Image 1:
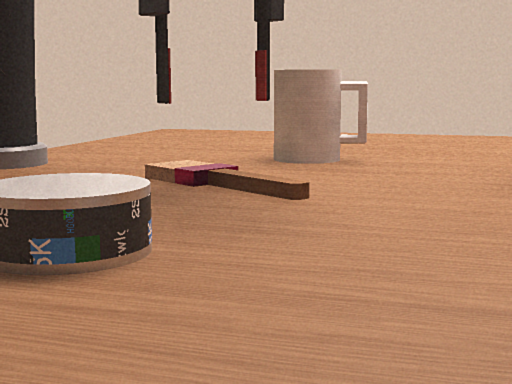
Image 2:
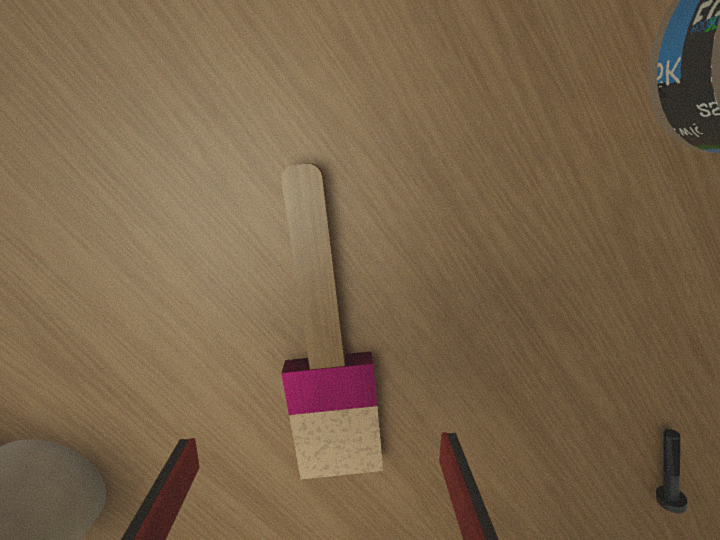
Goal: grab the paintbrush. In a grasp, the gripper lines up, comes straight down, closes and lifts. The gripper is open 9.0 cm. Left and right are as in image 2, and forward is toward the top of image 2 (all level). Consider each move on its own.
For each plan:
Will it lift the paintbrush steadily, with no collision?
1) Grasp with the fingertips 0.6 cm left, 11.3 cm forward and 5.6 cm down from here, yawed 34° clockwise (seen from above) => No
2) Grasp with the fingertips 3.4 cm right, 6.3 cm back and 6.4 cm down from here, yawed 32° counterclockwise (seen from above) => No
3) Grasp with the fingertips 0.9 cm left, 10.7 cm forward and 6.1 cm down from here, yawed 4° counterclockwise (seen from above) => No
